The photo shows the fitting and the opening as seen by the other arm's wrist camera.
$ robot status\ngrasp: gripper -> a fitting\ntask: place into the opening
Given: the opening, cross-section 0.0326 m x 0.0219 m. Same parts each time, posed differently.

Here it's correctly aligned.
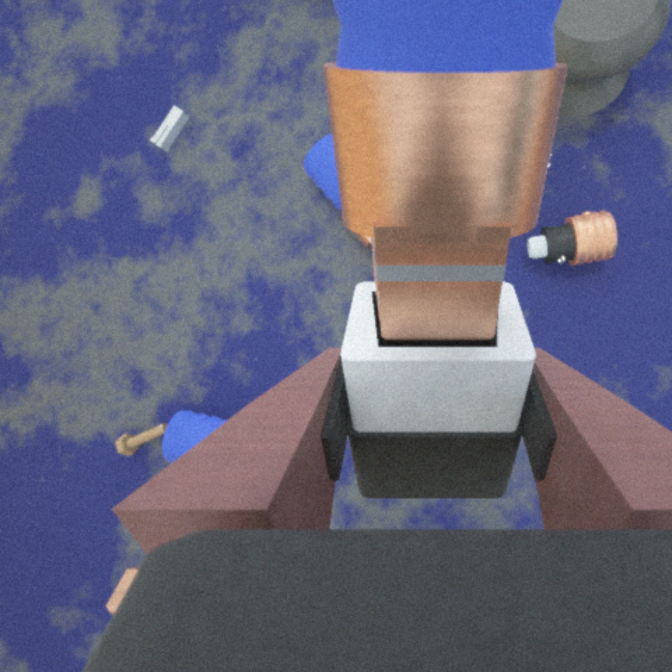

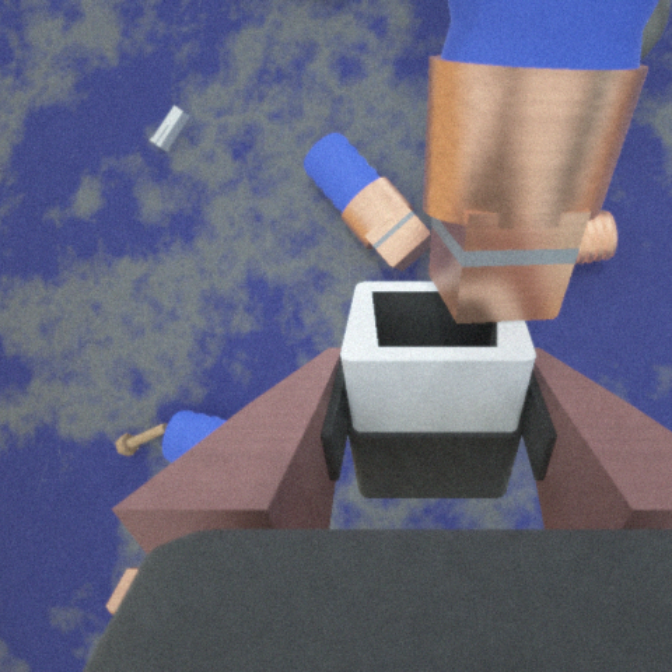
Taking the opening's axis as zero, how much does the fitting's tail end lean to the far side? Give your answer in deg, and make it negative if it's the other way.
0

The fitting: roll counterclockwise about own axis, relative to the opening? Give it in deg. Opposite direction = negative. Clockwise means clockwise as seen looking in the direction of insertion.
+7

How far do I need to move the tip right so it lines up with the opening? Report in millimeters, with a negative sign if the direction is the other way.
-14

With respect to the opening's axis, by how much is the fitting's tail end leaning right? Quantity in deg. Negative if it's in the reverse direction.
+2

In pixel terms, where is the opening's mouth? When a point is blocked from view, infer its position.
(436, 316)

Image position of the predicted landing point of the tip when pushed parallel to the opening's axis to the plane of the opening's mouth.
(494, 300)

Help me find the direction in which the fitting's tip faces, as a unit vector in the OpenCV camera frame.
[-0.04, 0.77, 0.63]

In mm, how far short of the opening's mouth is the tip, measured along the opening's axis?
1 mm

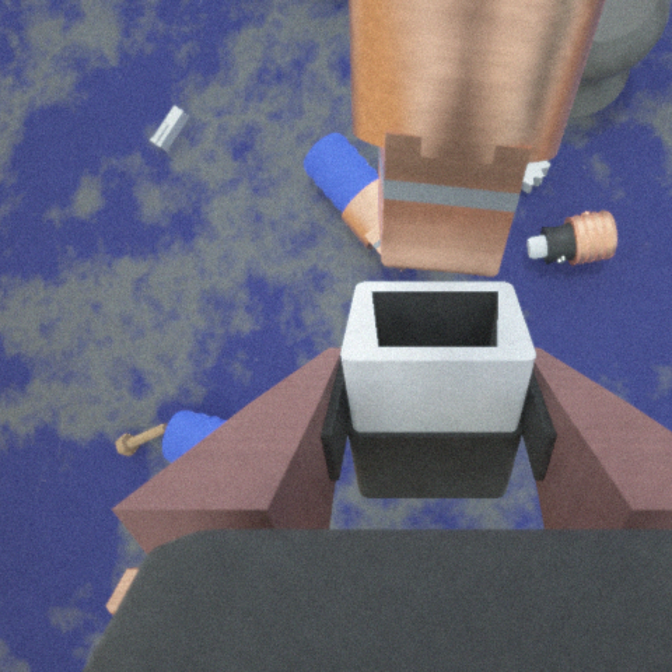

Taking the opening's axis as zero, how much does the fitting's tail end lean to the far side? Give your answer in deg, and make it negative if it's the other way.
-4

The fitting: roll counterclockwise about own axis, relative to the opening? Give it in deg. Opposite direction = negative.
-2

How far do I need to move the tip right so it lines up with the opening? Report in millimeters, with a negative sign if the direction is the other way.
0

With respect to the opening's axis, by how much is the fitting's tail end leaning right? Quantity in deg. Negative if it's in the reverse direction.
+5

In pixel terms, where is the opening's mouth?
(436, 316)

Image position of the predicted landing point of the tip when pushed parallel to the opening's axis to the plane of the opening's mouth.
(437, 300)

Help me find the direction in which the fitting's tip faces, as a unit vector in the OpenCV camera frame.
[-0.09, 0.72, 0.69]

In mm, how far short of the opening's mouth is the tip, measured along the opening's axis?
14 mm

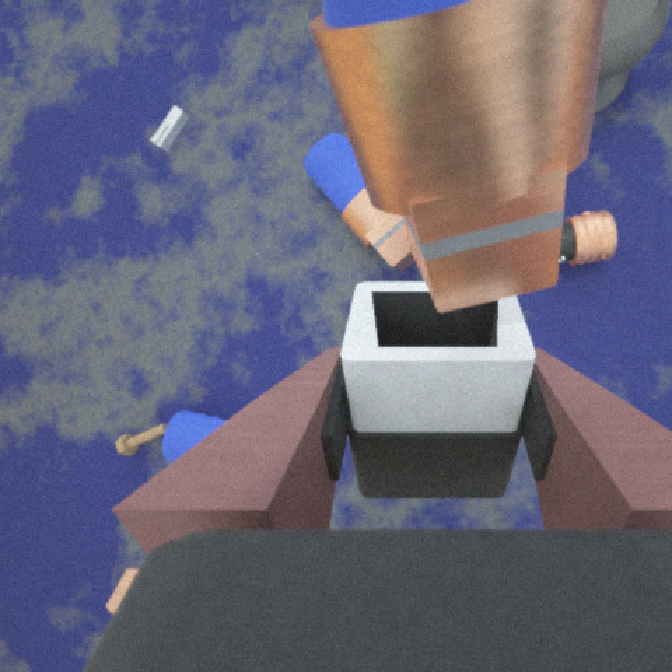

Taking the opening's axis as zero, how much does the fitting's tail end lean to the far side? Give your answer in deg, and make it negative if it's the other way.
-13

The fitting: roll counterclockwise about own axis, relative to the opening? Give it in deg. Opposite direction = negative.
+6

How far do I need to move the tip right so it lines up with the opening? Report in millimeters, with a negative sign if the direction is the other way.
-10

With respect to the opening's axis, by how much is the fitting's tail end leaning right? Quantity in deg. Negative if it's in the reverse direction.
-10

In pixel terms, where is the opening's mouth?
(436, 316)

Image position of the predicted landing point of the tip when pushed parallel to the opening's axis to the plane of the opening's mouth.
(480, 315)

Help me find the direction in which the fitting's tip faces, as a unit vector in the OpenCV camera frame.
[0.21, 0.61, 0.77]

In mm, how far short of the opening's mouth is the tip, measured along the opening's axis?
12 mm

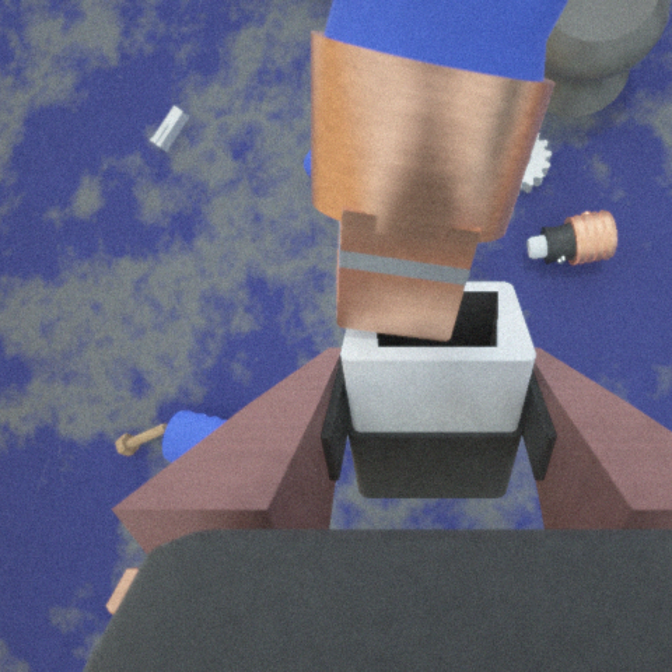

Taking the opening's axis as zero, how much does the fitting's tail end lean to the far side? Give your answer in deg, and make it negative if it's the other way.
0

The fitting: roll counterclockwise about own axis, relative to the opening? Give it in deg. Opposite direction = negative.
0

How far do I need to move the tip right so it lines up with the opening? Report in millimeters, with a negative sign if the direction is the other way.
+9

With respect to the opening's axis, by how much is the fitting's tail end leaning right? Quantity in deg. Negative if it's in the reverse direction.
+10

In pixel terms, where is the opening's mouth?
(436, 316)

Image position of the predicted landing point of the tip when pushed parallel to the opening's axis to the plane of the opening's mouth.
(396, 317)

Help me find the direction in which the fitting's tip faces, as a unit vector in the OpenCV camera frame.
[-0.17, 0.76, 0.63]

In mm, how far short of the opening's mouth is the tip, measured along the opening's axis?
2 mm

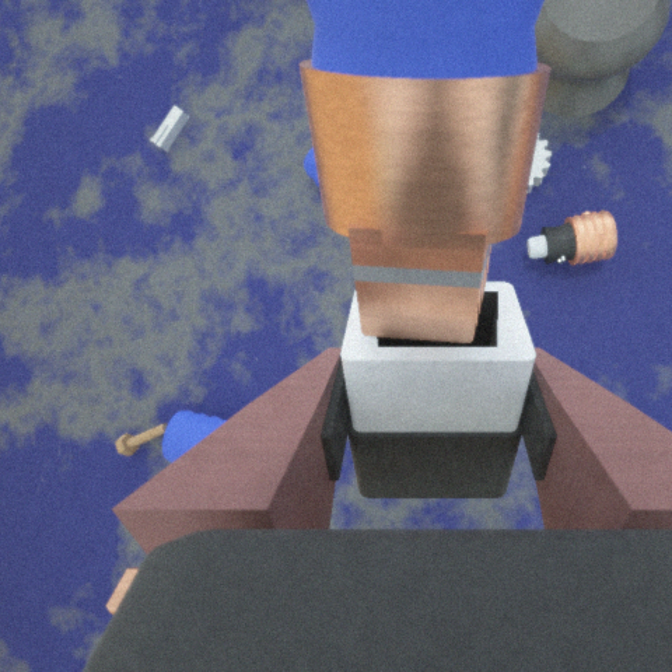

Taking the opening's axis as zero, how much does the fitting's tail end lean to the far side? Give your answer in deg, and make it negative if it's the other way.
-3

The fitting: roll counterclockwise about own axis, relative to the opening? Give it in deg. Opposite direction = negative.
-6

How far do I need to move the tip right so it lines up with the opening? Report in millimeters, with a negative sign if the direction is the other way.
+4

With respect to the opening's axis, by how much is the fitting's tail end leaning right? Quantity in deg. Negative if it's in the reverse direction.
0

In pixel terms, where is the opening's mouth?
(436, 316)

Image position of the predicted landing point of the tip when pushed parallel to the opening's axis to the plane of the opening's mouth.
(420, 315)

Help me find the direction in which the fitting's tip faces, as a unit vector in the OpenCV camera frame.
[0.00, 0.74, 0.68]

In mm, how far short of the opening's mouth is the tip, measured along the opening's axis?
1 mm

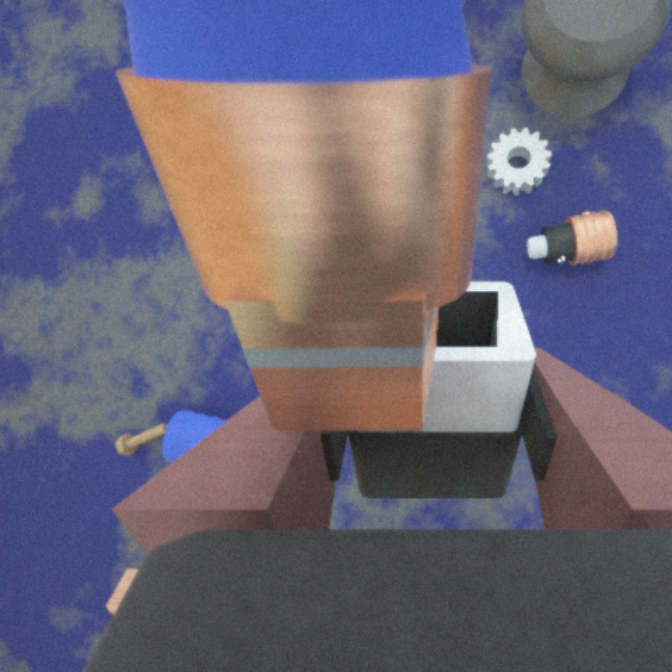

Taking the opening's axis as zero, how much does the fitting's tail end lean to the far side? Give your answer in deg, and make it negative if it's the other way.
0

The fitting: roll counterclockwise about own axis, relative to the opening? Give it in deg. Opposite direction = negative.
+1

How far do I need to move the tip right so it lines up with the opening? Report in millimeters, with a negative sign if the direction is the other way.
+17

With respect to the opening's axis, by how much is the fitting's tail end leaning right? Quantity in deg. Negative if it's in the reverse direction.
0

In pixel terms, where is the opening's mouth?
(436, 316)

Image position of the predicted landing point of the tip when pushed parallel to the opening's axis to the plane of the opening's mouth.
(357, 398)

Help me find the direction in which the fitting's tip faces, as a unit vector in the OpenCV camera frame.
[0.00, 0.77, 0.64]

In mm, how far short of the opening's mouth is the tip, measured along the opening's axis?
3 mm

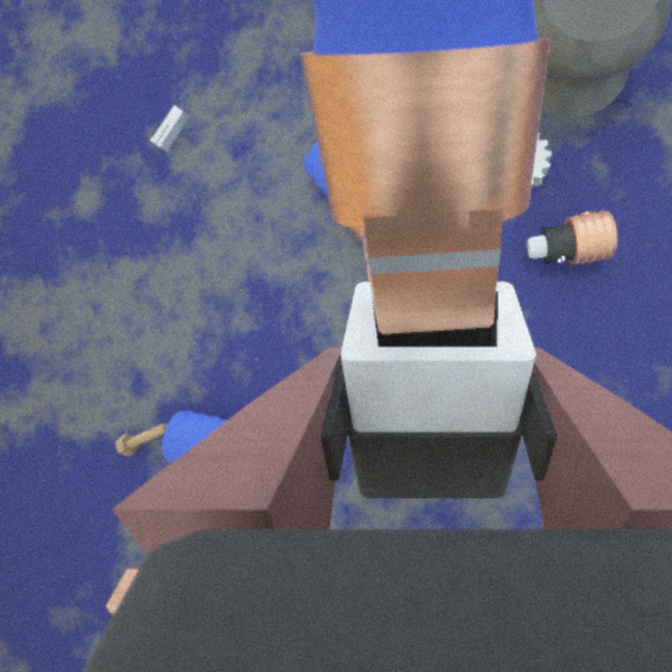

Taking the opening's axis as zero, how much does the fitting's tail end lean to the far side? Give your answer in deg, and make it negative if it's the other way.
0

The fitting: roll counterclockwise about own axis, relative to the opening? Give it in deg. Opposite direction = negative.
+3

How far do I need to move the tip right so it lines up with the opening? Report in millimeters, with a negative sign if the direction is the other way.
+1

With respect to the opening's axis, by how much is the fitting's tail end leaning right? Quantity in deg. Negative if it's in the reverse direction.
-3

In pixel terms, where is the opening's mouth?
(436, 316)

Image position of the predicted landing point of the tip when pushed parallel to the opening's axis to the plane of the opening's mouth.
(432, 316)

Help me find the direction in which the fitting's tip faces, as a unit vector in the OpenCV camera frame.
[0.05, 0.77, 0.63]

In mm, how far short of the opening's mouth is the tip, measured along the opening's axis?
3 mm
